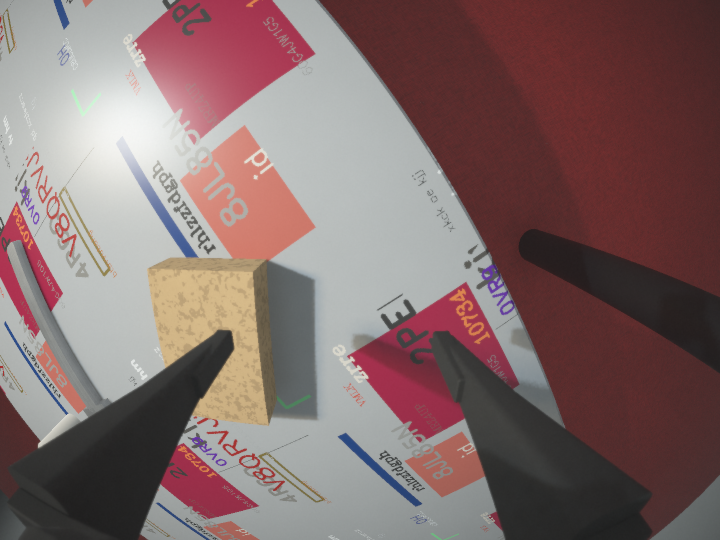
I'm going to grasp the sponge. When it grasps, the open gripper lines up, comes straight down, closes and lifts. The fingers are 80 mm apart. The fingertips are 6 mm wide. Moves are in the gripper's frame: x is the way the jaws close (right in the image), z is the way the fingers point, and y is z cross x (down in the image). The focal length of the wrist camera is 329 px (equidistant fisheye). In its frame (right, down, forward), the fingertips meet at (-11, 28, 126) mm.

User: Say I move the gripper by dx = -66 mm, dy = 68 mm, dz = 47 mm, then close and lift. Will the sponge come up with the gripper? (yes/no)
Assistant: yes

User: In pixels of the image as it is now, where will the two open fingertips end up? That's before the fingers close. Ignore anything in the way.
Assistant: (182, 393) and (297, 403)

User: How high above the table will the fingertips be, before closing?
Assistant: 6 mm

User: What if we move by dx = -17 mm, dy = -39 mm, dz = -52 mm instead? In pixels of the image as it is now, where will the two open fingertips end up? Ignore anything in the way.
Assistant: (95, 286) and (423, 290)

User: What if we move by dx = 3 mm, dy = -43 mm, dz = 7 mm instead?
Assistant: (236, 232) and (443, 231)

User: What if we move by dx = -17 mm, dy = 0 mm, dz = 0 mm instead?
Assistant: (196, 337) and (389, 342)

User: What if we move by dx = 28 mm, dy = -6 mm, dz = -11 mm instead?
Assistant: (294, 341) and (508, 336)

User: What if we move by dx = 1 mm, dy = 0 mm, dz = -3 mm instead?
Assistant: (233, 343) and (435, 344)

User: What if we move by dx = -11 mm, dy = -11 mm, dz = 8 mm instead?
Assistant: (212, 308) and (402, 309)

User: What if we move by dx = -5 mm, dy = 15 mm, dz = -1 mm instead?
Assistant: (226, 370) and (416, 373)

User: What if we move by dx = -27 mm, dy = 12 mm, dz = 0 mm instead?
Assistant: (183, 359) and (364, 367)
